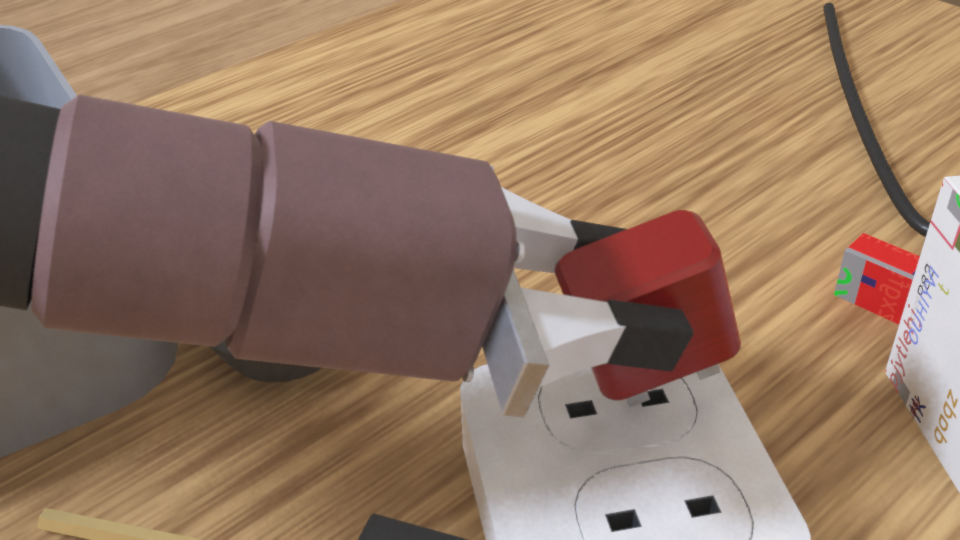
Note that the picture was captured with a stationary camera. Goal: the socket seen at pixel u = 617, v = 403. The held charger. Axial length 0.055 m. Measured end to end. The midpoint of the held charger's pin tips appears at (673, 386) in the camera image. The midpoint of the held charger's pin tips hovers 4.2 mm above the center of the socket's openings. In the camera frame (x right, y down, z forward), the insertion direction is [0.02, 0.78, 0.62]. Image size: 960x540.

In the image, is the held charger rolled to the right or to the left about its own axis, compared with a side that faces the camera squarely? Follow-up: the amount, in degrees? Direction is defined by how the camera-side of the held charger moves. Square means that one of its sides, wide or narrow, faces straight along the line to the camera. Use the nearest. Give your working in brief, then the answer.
Across its leading end, its midline runs from (628, 403) to (718, 368)
Square to the camera, that would run from (626, 399) to (720, 373)
So it's rolled about 7° to the right
Final answer: Right, 7°
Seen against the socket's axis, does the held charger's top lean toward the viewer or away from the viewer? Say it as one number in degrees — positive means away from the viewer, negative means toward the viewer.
-8
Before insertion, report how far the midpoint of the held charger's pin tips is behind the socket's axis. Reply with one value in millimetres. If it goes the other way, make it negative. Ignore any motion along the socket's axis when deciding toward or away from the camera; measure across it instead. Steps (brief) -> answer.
Leading end at (673, 386), socket at (617, 403)
Gap along the axis ≈ 4.2 mm
Pushed straight in, it lands at (671, 396)
Its miss has a component of 13.8 px away from the viewer
Scale that way ≈ 2.4 px/mm
Offset = 13.8 / 2.4 = 5.8 mm
Final answer: 5.8
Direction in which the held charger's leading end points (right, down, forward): [0.31, 0.69, 0.65]
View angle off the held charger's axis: 40°
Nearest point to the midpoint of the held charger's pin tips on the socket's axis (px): (617, 393)
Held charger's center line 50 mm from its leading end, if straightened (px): (690, 251)
